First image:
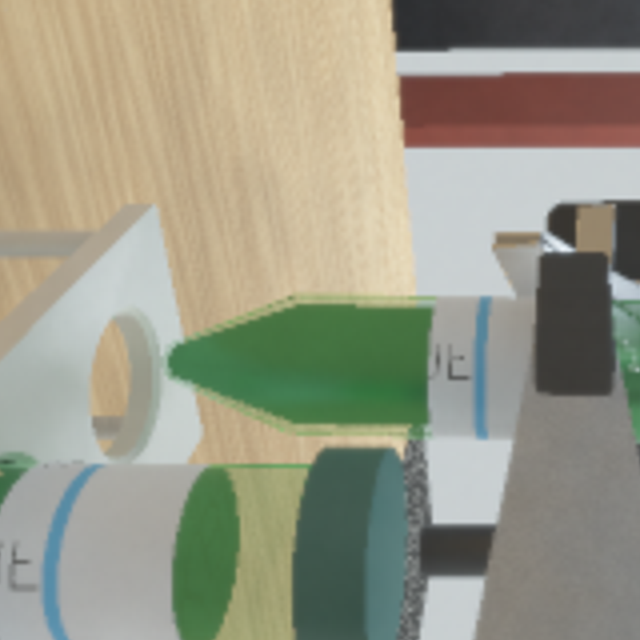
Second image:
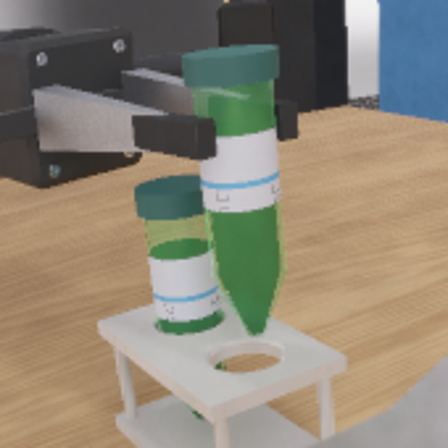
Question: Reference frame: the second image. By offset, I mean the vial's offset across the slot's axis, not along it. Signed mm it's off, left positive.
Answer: -4.1 mm
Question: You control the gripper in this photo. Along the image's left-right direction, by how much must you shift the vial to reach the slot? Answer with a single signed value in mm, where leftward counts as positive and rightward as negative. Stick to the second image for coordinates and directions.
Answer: +4.1 mm
